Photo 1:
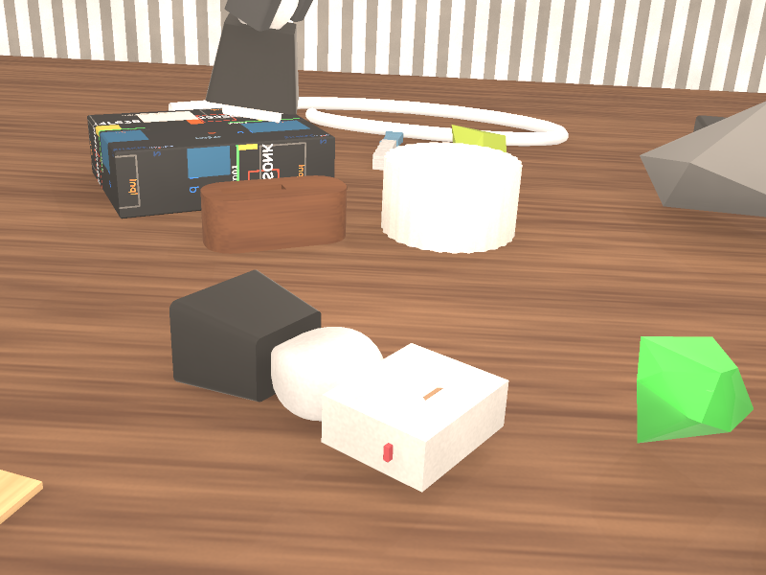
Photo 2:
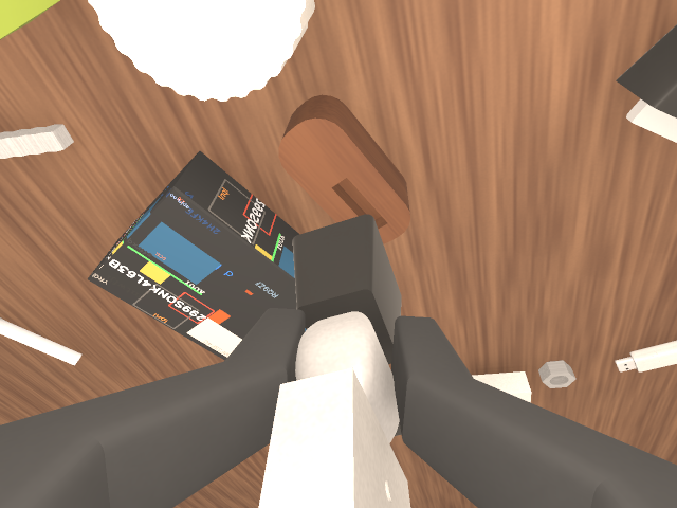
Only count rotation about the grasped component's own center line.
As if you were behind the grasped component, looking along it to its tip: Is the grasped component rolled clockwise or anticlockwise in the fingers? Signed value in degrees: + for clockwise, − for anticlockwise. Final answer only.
-21.3
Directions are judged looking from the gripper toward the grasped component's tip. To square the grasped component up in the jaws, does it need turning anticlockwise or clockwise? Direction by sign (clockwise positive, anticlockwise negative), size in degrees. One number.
+21.3
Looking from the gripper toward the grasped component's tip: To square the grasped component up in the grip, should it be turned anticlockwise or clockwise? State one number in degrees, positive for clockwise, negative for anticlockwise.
+21.3
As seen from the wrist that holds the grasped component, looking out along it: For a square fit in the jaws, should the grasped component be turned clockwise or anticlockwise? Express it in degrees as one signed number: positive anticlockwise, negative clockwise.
-21.3
